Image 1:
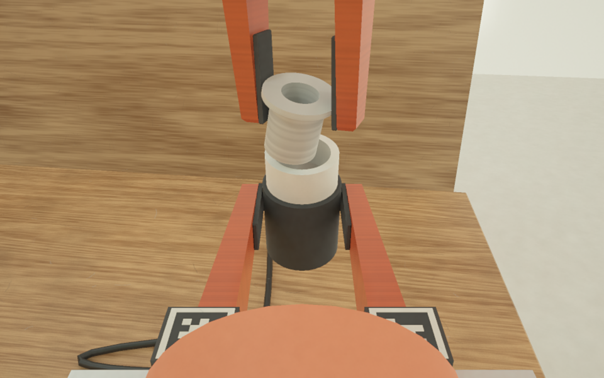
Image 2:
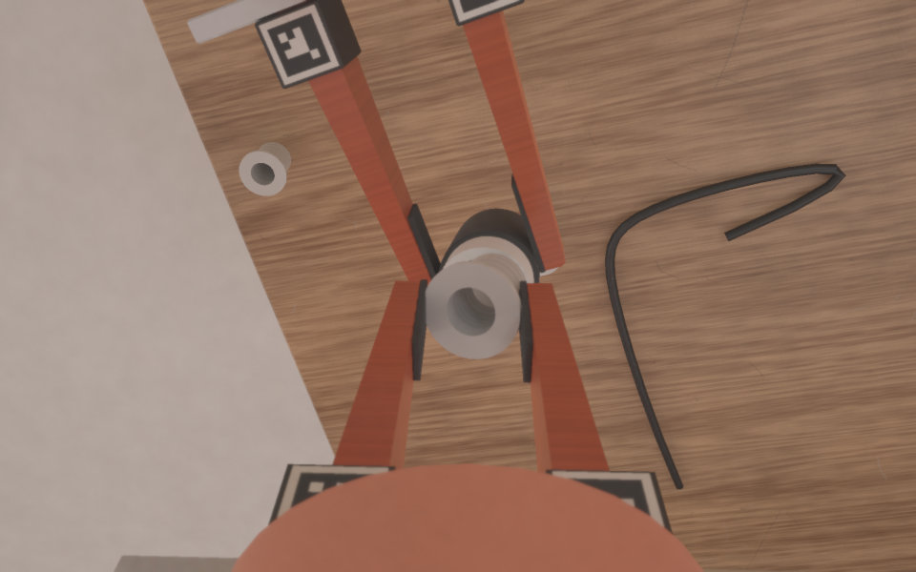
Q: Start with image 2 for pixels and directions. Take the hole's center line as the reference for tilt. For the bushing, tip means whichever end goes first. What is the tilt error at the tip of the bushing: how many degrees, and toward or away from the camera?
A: 3° toward the camera
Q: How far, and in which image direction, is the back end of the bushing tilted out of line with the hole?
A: 9° to the left
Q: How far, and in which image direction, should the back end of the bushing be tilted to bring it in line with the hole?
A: 9° to the right
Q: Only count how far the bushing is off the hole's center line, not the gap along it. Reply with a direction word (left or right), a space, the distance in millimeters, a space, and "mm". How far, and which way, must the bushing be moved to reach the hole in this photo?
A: left 1.9 mm
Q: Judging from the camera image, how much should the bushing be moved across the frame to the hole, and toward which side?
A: 1.9 mm toward the left
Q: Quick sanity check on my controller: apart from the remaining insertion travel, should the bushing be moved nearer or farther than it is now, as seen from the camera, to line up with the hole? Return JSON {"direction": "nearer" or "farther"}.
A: {"direction": "farther"}
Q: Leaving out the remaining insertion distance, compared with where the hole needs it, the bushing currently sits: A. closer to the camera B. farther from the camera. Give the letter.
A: A
